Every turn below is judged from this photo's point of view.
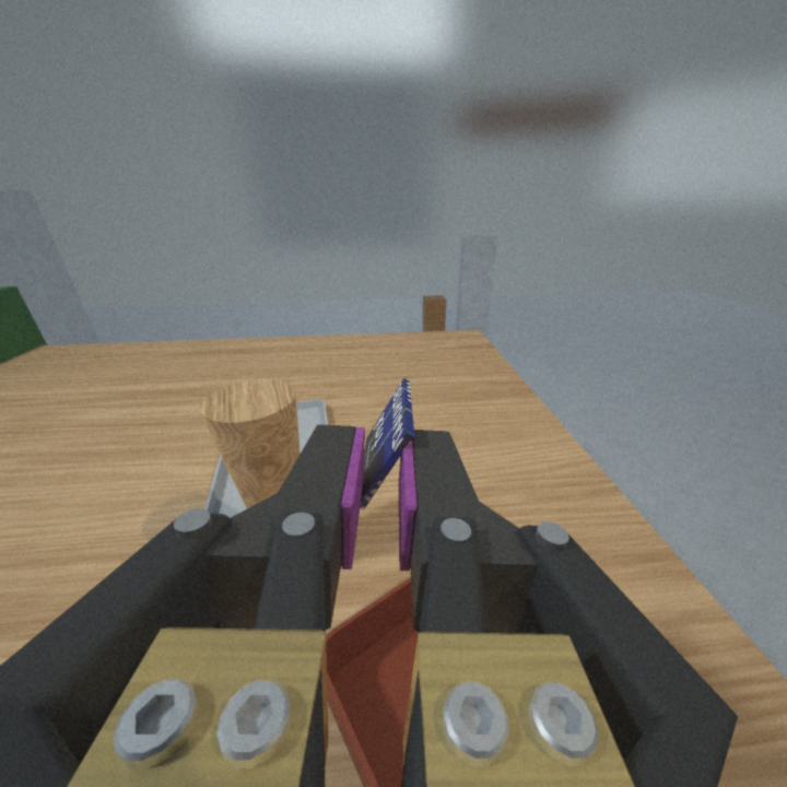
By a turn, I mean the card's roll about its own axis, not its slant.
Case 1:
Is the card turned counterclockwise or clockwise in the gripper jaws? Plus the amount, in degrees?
26° clockwise
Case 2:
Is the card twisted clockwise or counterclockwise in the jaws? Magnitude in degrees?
26° clockwise
